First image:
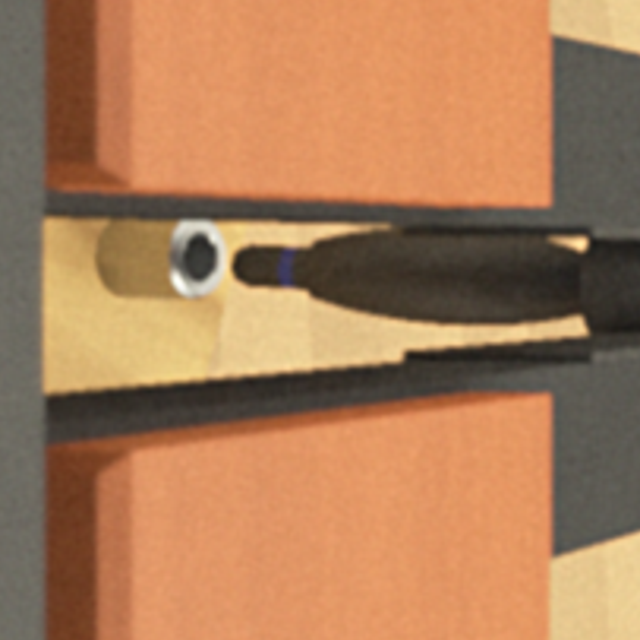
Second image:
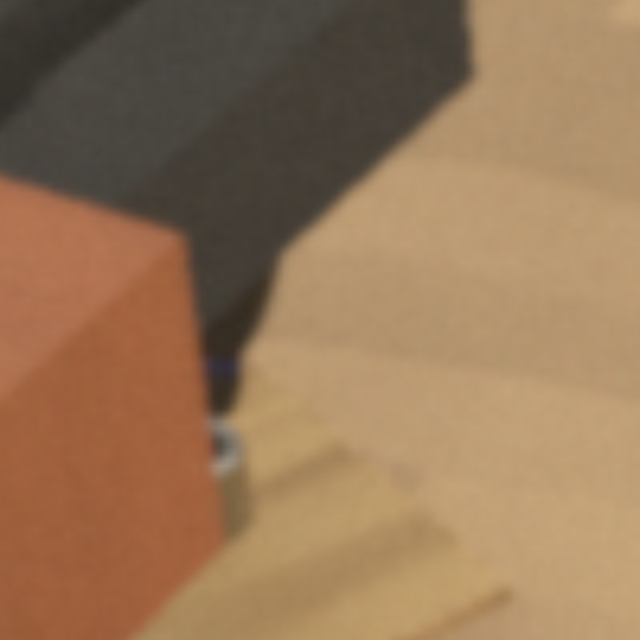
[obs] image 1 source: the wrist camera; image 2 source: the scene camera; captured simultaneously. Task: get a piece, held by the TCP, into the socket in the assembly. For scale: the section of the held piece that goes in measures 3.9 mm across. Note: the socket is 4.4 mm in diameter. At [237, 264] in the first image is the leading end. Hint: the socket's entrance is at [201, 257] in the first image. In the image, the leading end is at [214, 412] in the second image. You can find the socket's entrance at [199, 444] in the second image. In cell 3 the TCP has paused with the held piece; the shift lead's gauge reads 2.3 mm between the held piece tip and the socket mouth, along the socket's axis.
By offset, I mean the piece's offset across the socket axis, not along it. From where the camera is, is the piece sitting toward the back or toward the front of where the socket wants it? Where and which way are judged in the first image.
back
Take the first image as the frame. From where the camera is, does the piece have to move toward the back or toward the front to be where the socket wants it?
front
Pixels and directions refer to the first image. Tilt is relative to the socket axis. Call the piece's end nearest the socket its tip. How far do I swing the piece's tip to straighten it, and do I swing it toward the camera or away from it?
15°, away from the camera
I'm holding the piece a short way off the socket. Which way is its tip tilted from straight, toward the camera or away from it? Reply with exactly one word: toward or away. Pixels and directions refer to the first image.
toward
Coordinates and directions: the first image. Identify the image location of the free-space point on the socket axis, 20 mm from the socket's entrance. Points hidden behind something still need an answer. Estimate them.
[406, 257]
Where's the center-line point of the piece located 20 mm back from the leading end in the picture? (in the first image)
[467, 277]
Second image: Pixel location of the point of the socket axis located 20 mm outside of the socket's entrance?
[170, 242]
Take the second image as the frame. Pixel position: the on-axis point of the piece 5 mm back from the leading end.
[220, 357]
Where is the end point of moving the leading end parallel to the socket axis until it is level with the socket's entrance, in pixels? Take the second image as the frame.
[218, 434]
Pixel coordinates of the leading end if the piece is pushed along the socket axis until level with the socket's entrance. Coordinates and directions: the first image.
[214, 264]
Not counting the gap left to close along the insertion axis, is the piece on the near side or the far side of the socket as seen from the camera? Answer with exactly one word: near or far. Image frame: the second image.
far
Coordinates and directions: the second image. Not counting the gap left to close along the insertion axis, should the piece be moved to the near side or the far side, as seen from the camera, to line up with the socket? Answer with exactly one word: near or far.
near
